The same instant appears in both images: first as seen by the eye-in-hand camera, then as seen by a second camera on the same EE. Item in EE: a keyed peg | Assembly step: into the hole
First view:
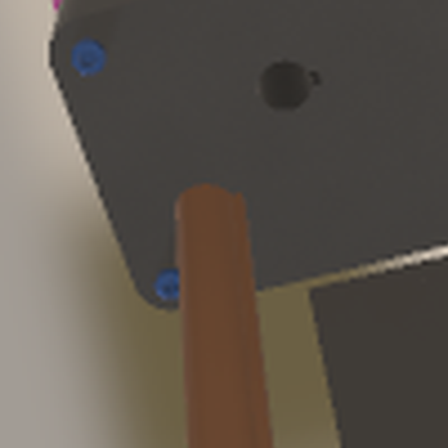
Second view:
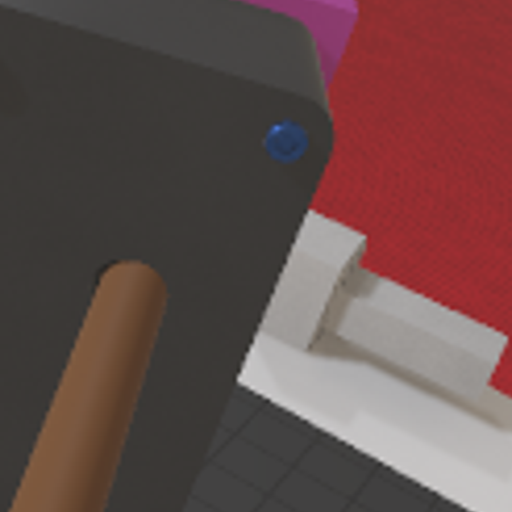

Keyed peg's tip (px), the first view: [205, 207]
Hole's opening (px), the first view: [285, 86]
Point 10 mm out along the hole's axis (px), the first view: [290, 120]
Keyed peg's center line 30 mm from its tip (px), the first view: [220, 394]
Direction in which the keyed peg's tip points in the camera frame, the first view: [-0.06, -0.63, 0.77]
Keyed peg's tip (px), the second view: [133, 292]
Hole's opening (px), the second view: [121, 288]
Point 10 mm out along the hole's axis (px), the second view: [118, 330]
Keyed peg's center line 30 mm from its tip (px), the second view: [79, 446]
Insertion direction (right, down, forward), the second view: [0.09, -0.48, 0.87]
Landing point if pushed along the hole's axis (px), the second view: [137, 196]
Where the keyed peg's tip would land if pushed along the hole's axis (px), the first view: [202, 119]

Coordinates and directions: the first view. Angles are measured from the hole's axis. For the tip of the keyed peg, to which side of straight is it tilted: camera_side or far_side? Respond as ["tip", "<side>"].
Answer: ["tip", "camera_side"]

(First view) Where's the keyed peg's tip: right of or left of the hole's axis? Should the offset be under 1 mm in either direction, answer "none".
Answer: Left

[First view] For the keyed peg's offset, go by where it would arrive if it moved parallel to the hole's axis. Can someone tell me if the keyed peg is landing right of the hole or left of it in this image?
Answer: It's landing left of it.

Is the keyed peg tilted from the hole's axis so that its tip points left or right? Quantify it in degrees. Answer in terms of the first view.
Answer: Left, 1°

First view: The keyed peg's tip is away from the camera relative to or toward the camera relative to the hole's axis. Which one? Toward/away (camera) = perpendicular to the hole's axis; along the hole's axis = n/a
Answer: Away

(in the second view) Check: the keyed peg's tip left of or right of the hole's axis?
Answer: Right

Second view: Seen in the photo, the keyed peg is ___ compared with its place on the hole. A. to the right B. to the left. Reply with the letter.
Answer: A
